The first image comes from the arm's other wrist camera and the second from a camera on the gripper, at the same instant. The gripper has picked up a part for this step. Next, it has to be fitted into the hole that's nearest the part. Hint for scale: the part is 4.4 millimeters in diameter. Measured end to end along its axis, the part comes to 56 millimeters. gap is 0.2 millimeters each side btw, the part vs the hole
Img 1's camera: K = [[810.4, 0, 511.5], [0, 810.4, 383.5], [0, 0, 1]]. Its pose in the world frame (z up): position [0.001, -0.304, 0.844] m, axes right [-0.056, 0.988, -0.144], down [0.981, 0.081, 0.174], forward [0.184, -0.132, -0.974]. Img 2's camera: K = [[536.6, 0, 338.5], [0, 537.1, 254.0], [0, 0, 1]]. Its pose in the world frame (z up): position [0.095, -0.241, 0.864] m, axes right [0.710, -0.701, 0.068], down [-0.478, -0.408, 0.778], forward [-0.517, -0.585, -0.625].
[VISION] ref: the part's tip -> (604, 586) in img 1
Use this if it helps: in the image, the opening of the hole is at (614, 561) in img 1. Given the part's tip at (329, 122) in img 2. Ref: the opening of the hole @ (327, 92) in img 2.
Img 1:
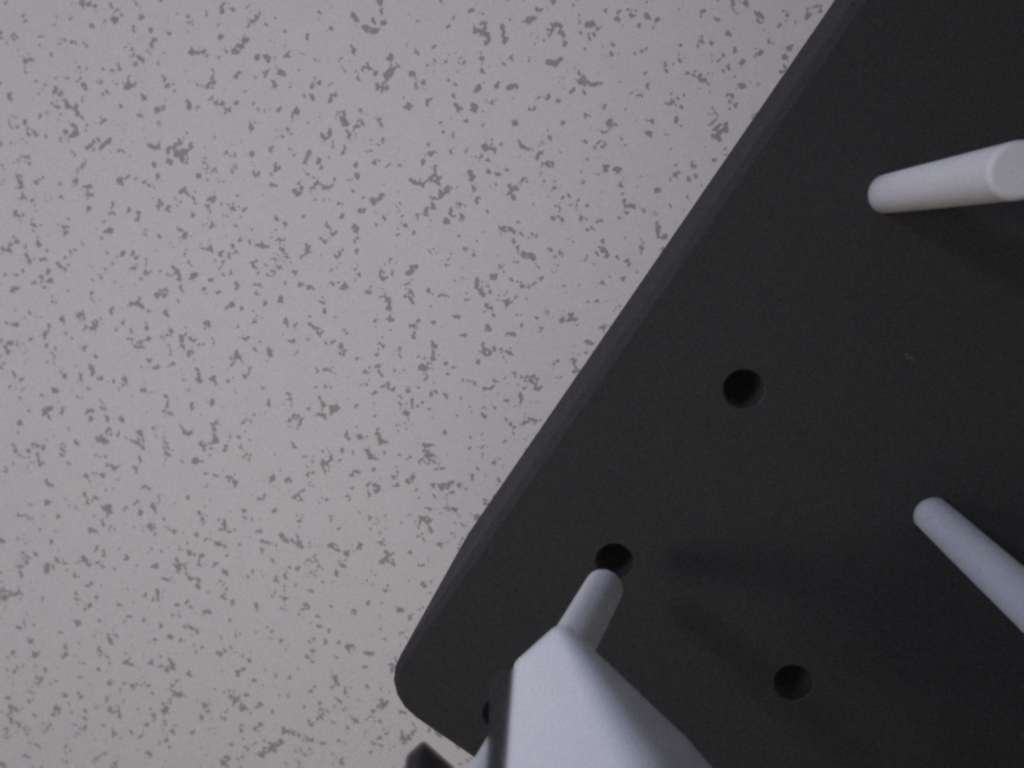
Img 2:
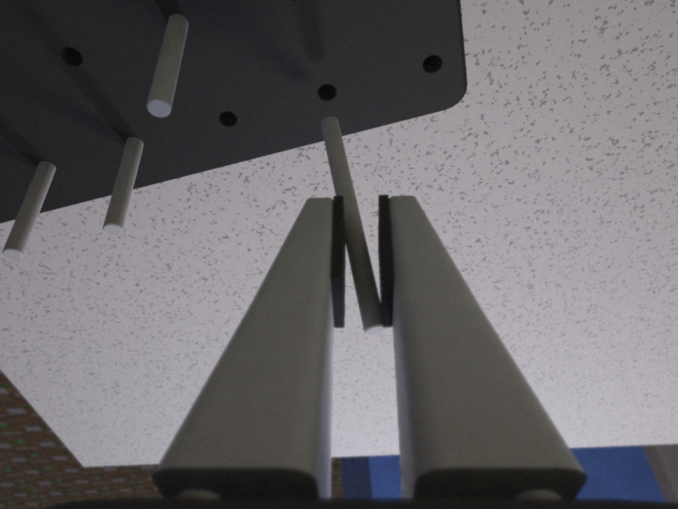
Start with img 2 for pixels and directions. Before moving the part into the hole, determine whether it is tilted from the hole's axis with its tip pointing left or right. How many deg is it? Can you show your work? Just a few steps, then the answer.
Tip at (329, 122)
50 mm back along its center line: (369, 302)
If it were straight, that would be at (344, 286)
The difference has a component of 23.8 px right
At about 5.11 px/mm, that's 23.8 / 5.11 = 4.7 mm
Its back end leans asin(4.7 / 50) = 5° that way, so its tip points left
Final answer: 5° left
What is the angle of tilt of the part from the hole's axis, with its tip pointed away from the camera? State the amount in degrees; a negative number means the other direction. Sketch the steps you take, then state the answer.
If it were straight, the part would be seen about 37° from end-on
It's seen about 46° from end-on
Its back end leans 46 - 37 = 9° farther from the camera, so its tip points closer to the camera
Final answer: -9
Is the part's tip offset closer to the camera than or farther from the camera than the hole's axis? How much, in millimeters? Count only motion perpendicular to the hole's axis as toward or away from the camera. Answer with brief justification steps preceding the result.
Img 2: tip at (329, 122), hole at (327, 92)
Img 1: tip at (604, 586), hole at (614, 561)
Let g be the gap along the axis, d the offset away from img 2's camera, and s the offset to the right in img 2
s ≈ -0.1 mm
In img 2 it looks 7.1 mm out along the axis: 0.57 g + 0.82 d = 7.1
In img 1 it looks 2.9 mm out along the axis: 0.38 g - 0.63 d + 0.68 s = 2.9
Solving: g = 10.3 mm, d = 1.5 mm
Final answer: 1.5 mm farther
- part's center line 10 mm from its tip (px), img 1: (585, 622)
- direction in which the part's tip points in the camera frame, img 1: [0.31, -0.13, 0.94]
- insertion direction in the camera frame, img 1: [0.14, -0.17, 0.97]
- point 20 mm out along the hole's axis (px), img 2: (331, 142)
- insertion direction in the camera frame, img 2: [-0.07, -0.78, 0.62]
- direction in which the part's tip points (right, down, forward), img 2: [-0.17, -0.85, 0.50]
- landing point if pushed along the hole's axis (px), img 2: (327, 97)
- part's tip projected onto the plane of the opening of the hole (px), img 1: (607, 553)
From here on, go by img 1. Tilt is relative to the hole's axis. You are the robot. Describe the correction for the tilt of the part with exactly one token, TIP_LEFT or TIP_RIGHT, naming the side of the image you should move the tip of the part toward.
TIP_LEFT
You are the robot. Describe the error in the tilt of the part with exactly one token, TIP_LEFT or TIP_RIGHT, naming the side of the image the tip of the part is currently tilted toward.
TIP_RIGHT
